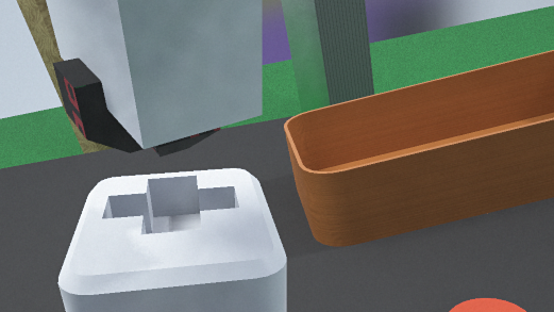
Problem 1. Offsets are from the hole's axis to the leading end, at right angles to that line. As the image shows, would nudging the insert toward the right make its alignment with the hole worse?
No

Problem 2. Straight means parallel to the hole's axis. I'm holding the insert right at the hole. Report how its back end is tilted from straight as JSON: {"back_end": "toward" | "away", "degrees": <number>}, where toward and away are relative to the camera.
{"back_end": "toward", "degrees": 11}

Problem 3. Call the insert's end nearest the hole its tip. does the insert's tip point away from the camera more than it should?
yes

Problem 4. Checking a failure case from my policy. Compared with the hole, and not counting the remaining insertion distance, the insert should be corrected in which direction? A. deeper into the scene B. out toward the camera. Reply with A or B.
A

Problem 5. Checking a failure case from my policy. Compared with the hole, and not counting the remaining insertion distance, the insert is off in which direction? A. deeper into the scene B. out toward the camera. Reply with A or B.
B

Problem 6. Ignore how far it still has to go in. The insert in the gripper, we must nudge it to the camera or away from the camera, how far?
Away from the camera, 6 mm.

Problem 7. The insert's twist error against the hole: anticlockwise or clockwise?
The twist error is anticlockwise.

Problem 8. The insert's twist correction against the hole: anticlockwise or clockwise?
The twist correction is clockwise.

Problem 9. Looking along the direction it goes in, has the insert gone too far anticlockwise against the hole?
Yes
